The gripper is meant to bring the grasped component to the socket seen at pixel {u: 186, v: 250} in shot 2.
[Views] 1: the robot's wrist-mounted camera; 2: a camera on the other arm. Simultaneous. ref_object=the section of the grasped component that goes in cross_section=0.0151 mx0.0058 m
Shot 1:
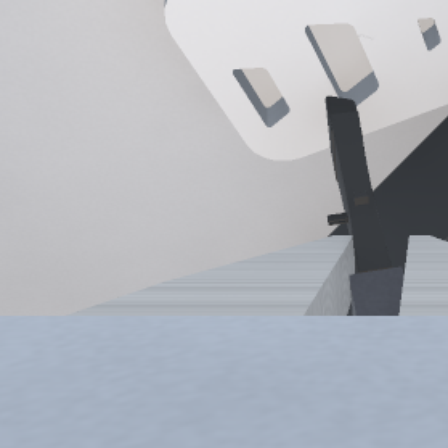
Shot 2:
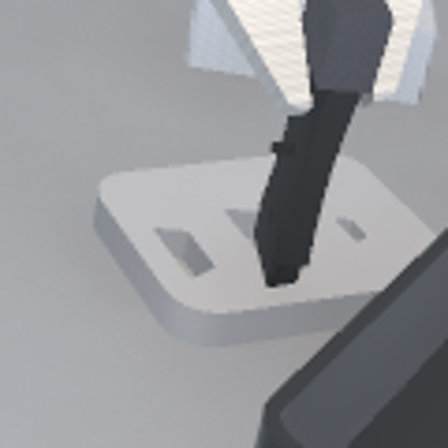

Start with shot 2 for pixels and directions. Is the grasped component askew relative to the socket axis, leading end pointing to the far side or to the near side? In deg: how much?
Far side, 5°
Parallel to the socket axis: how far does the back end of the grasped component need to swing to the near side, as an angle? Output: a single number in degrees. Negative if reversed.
-5
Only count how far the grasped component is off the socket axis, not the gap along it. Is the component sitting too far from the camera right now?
No
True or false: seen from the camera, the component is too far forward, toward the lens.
True
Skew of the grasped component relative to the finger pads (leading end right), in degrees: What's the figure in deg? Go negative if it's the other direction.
-12
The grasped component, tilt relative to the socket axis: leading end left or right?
Left
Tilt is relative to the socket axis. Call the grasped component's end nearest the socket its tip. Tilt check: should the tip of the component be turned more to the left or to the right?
right
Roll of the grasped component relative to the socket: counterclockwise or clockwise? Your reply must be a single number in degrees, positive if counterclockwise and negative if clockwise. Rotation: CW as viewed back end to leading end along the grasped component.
-17
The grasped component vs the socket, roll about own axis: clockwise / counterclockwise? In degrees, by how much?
Clockwise, 17°
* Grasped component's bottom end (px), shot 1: (341, 121)
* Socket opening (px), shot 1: (264, 95)
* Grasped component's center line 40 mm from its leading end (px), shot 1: (375, 290)
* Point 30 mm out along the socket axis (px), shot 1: (273, 207)
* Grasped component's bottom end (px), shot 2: (275, 261)
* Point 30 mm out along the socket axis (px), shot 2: (214, 104)
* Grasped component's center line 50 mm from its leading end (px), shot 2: (347, 15)
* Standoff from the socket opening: 3.1 mm
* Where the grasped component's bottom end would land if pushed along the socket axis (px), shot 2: (271, 275)
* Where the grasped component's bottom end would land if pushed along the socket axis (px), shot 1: (340, 111)
